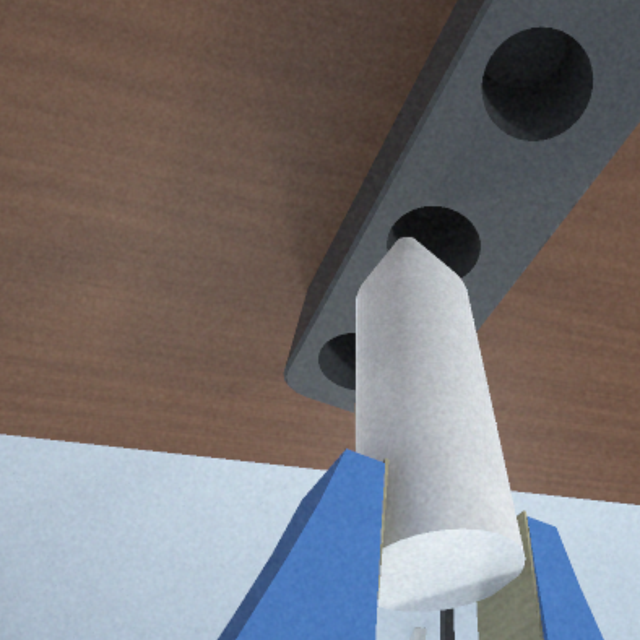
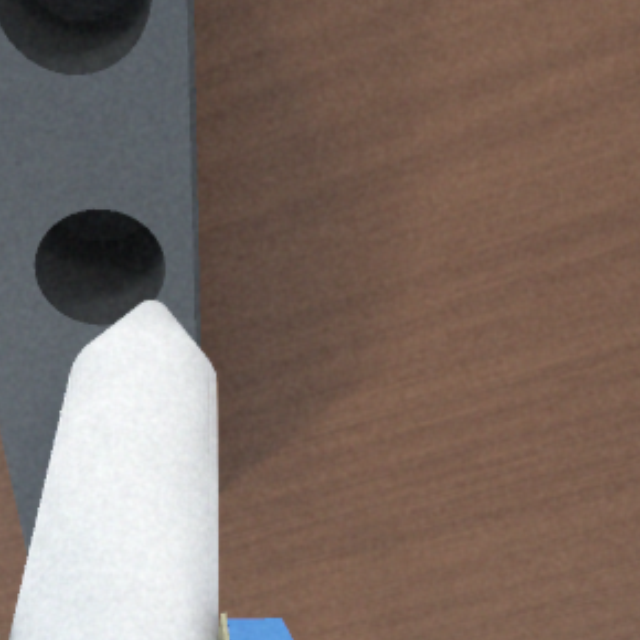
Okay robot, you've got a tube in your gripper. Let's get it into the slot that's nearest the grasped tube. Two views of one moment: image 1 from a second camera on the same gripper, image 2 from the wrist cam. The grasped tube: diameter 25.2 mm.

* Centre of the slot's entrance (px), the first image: (434, 247)
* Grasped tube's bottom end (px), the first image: (406, 247)
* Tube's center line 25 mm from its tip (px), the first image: (413, 311)
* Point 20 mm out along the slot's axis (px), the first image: (433, 291)
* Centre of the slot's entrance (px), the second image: (100, 269)
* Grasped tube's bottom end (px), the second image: (152, 314)
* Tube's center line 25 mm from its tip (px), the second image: (142, 397)
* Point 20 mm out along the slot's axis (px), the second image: (99, 324)
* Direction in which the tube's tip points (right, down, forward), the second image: [0.04, -0.64, 0.77]
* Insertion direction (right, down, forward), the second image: [-0.06, -0.61, 0.79]
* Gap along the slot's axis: 12 mm
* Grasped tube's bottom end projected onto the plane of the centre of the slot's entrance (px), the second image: (149, 282)
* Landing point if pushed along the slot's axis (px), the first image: (408, 222)
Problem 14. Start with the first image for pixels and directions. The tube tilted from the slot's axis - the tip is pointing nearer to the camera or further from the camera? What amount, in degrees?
1.2 degrees nearer
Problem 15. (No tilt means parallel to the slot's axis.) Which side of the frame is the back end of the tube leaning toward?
Right
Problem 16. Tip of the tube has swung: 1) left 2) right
1
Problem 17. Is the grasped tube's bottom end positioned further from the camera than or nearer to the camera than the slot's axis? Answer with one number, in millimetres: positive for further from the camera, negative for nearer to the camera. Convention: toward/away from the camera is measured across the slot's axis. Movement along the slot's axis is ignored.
-7
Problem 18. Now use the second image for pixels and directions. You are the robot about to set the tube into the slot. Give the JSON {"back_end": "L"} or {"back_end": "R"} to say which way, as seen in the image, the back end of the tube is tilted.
{"back_end": "L"}
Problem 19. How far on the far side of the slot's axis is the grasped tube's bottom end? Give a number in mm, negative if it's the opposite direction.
3
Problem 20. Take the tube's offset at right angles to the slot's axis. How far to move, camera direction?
3 mm toward the camera.
